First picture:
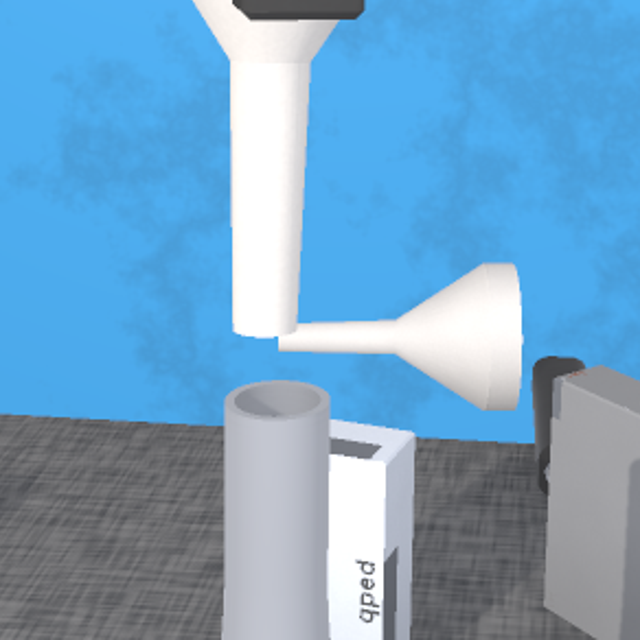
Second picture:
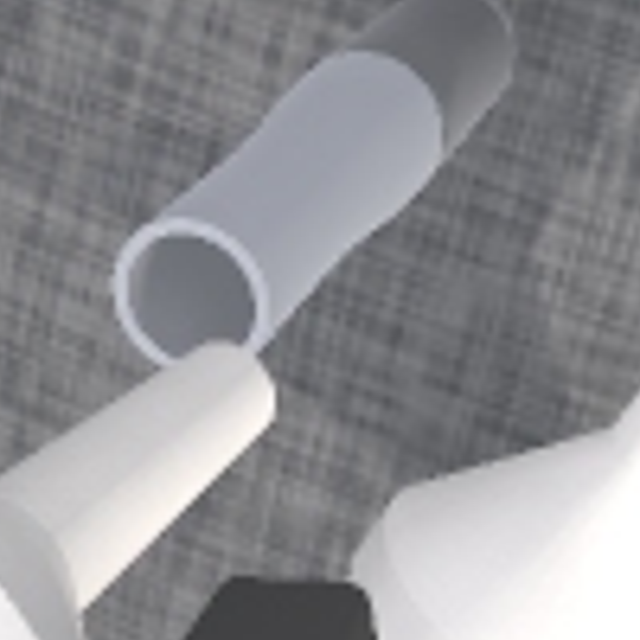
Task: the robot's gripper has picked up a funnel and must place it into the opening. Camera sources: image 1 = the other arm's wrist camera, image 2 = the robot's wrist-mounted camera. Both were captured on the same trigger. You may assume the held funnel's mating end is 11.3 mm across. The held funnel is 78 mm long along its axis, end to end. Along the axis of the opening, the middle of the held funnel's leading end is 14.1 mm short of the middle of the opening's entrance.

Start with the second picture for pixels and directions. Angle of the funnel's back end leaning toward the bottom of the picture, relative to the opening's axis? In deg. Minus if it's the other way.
-2

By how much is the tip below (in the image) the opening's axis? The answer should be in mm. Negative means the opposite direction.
3

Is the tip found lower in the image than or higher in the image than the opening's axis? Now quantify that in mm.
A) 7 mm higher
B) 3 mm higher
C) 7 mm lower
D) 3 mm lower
D

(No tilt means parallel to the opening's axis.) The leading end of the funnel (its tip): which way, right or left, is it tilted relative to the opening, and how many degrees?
Right, 6°

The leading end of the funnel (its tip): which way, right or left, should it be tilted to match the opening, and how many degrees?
Left, 6°

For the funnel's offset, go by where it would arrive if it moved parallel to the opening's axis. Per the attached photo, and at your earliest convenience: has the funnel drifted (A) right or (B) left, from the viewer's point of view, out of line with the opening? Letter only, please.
A

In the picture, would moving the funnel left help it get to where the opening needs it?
Yes
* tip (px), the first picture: (264, 329)
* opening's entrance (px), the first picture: (277, 399)
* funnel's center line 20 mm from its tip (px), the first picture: (267, 191)
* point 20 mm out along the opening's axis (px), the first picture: (278, 272)
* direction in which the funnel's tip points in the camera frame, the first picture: [-0.03, 1.00, 0.08]
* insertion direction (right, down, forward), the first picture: [-0.03, 0.98, 0.18]
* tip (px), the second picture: (227, 391)
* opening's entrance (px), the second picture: (190, 299)
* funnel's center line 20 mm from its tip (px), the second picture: (122, 475)
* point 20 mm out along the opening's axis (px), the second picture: (112, 376)
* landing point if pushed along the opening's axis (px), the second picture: (275, 335)
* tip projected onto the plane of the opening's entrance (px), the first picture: (264, 422)

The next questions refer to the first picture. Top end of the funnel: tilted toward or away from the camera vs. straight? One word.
away

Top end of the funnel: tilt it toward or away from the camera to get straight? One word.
toward
